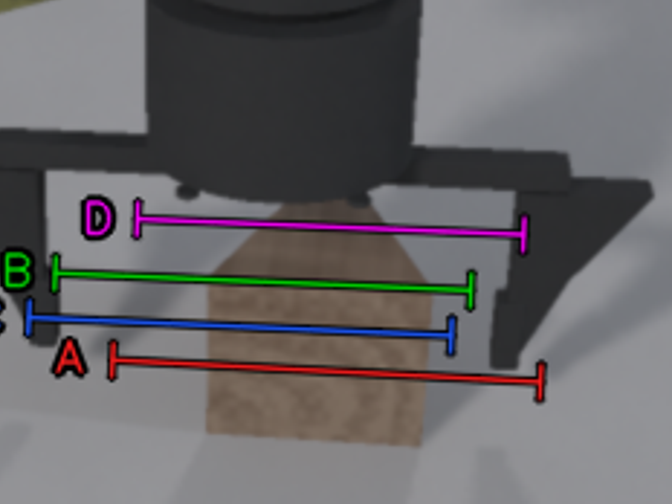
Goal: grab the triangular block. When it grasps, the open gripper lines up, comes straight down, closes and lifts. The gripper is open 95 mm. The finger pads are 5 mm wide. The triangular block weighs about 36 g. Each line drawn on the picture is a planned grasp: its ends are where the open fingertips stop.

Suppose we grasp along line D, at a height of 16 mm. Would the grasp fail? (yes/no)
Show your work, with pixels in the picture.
Open fingertips: (137, 219) and (523, 234)
Way in: clear.
Between the pads: nothing. They close 5 mm to the side of it.
Answer: yes
